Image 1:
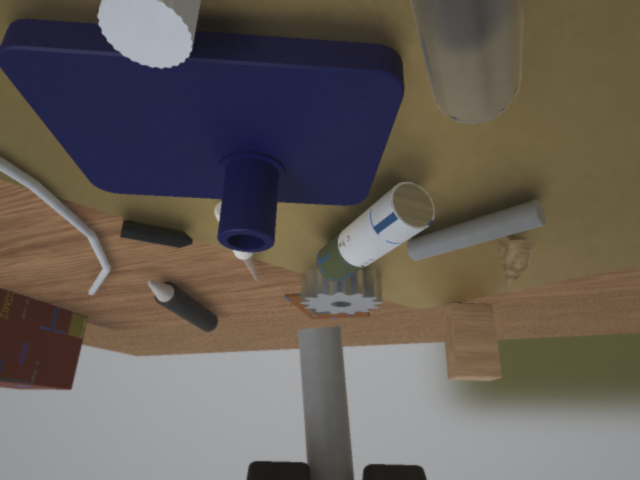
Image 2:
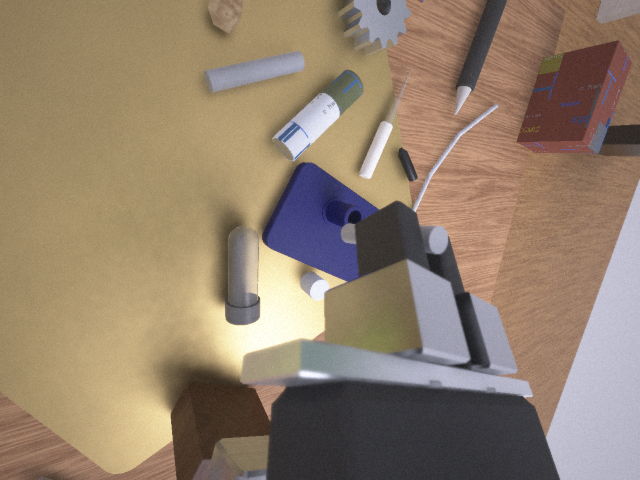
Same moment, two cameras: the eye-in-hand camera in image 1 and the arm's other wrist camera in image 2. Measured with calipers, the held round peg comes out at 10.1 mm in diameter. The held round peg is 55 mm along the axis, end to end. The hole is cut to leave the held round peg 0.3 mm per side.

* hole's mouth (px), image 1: (246, 242)
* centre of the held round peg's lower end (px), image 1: (319, 328)
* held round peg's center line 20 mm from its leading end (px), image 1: (326, 417)
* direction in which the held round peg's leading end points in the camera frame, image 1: [-0.08, -0.97, 0.22]
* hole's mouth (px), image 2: (354, 218)
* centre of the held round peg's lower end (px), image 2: (348, 233)
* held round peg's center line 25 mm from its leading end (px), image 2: (381, 235)
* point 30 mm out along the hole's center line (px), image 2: (387, 229)
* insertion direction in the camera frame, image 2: [-0.51, -0.26, 0.82]
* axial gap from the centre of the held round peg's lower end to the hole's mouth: 26.6 mm
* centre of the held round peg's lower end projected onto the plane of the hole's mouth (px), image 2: (322, 222)
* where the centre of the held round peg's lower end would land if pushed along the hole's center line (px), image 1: (321, 227)

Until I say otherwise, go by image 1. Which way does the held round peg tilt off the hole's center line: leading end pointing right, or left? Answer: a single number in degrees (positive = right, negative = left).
-7

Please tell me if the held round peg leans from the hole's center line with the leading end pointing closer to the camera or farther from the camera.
closer

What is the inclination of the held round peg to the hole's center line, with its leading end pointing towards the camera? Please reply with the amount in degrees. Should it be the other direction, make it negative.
10

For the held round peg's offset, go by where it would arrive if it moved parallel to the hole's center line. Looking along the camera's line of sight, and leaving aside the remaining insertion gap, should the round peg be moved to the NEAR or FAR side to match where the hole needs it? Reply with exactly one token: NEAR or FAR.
FAR
